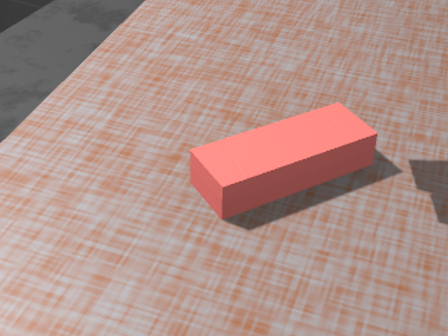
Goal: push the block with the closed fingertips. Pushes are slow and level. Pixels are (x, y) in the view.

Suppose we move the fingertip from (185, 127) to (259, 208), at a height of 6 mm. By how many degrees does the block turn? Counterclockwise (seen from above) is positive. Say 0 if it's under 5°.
51
